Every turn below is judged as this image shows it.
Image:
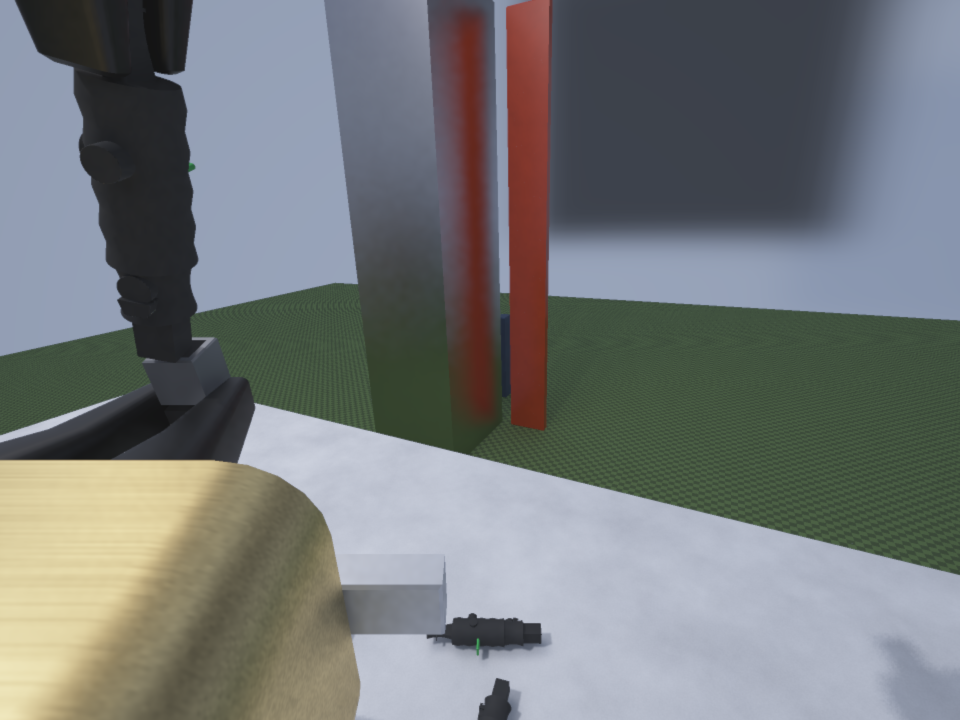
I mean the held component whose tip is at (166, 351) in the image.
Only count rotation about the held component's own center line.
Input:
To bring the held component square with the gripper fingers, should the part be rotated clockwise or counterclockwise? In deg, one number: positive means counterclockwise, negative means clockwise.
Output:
-3.3
